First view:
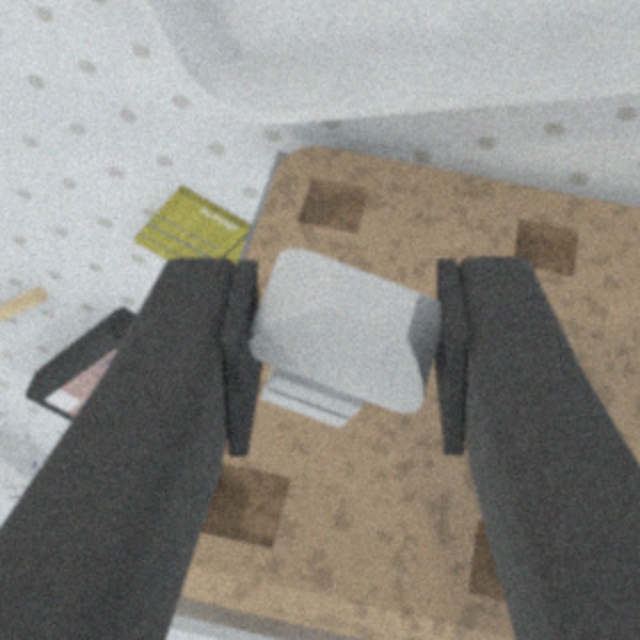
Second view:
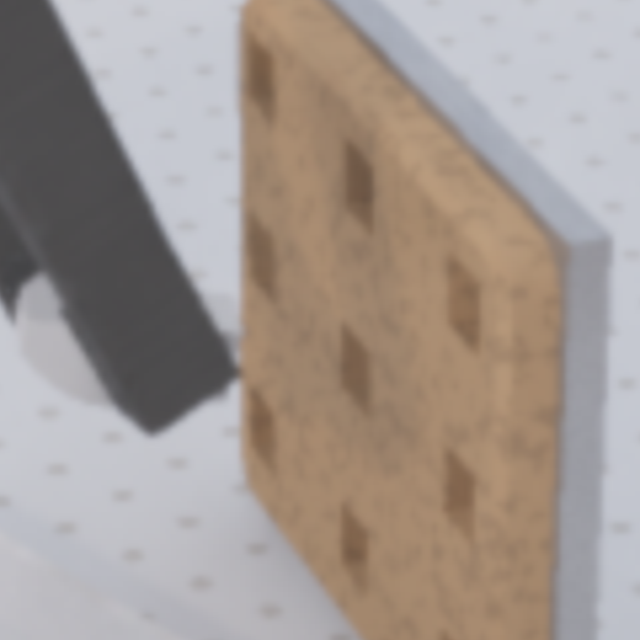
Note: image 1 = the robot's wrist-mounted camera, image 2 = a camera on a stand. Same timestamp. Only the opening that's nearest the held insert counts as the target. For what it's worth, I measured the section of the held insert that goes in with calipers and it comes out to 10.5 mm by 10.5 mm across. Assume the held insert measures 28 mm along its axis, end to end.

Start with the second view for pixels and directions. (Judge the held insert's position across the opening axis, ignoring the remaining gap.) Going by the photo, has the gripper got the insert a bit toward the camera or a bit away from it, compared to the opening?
A bit away from the camera, 9.2 mm.

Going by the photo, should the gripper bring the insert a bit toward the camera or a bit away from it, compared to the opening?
A bit toward the camera, 9.2 mm.

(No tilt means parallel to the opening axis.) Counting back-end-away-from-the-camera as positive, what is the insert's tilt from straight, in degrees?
7 degrees

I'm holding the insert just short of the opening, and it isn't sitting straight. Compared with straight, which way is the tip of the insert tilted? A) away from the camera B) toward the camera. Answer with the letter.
B

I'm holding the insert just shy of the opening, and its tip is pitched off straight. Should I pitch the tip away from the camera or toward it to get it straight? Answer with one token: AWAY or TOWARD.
AWAY

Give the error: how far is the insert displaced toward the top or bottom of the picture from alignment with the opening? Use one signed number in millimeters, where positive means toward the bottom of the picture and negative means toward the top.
+0.9 mm

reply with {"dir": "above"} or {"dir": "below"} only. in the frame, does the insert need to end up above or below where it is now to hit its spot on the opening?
{"dir": "above"}

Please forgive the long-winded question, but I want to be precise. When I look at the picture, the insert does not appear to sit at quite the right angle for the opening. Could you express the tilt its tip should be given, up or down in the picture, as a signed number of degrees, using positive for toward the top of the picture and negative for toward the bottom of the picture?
+17°

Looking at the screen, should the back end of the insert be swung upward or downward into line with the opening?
downward
